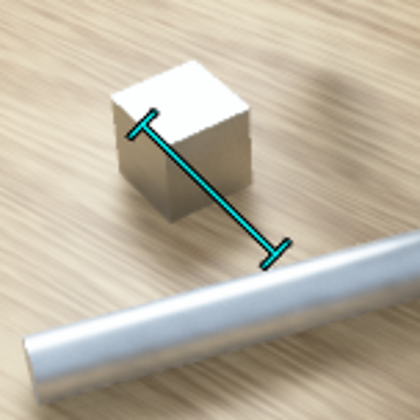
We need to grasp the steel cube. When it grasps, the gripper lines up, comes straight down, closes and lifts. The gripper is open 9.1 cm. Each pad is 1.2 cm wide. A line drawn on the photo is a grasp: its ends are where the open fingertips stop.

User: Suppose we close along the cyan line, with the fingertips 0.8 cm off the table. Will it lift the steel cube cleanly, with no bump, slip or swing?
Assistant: Yes
